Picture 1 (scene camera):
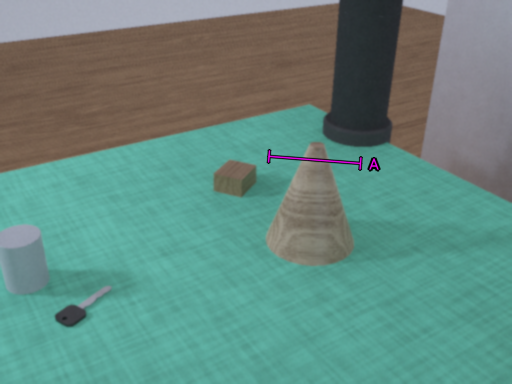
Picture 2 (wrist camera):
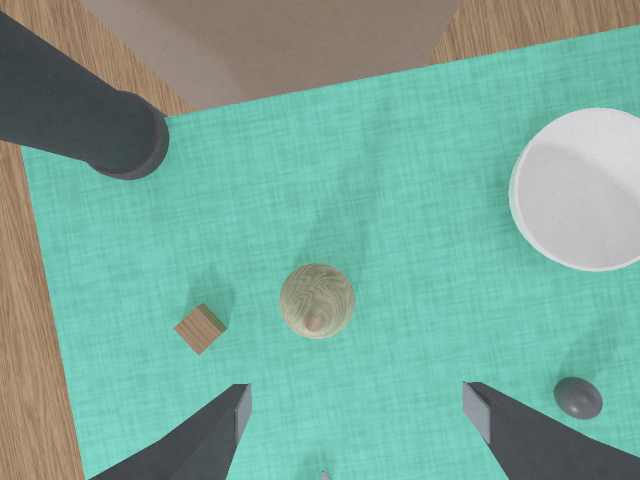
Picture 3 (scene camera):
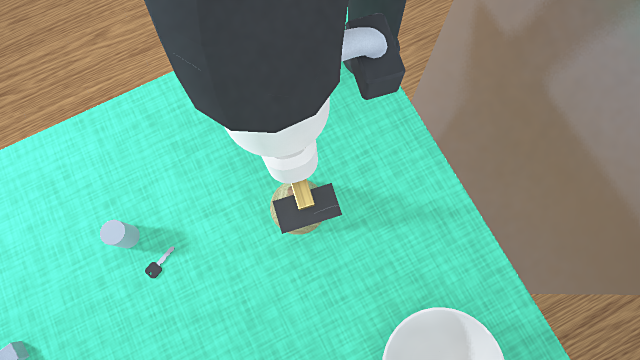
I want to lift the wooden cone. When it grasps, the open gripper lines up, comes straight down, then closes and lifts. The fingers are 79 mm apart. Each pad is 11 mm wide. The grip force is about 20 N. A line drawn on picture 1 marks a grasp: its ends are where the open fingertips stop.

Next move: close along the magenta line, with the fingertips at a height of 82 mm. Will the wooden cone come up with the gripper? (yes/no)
yes
